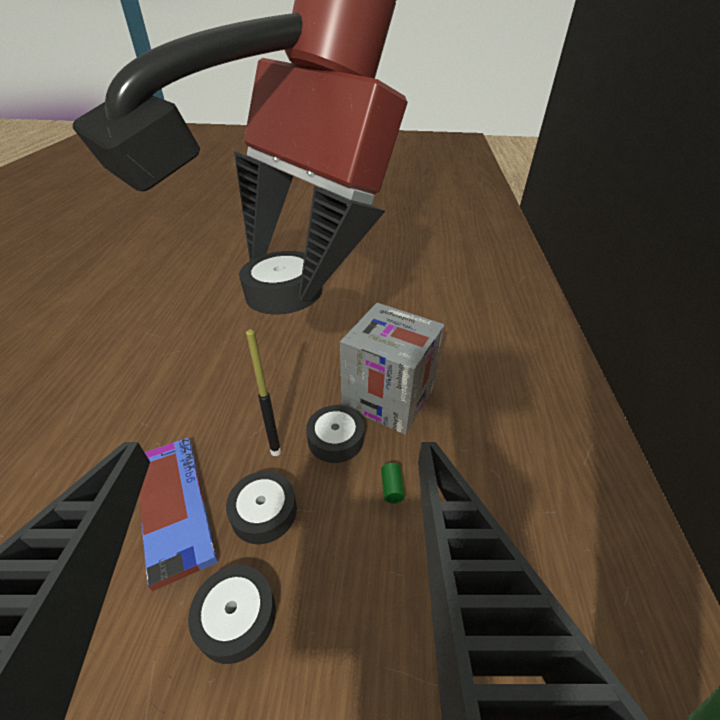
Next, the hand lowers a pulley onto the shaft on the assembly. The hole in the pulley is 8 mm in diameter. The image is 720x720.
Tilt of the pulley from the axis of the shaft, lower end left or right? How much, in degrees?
Right, 3°
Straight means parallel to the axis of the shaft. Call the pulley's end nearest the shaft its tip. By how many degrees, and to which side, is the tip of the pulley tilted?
3° to the right
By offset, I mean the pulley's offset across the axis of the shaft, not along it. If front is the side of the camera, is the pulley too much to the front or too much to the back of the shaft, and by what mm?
Too much to the back, 11 mm.
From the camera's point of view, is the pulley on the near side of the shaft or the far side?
The far side.
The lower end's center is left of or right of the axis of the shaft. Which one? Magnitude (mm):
Right, 28 mm
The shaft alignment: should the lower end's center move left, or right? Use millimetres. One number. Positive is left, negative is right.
28
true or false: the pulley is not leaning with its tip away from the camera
true
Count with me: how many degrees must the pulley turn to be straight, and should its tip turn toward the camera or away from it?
3 degrees, away from the camera.
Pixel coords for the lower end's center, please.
(284, 293)
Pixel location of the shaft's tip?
(250, 331)
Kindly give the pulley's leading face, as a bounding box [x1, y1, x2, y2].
[245, 275, 322, 315]
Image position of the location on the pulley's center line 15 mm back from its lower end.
(280, 274)
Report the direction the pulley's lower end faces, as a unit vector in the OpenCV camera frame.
[0.06, 0.77, 0.64]
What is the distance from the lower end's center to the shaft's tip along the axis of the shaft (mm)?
20 mm
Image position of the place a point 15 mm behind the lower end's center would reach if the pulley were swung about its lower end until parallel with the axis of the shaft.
(282, 274)
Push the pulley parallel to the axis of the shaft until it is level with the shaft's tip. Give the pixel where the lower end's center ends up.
(287, 316)
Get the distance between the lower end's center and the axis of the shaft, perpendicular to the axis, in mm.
30 mm
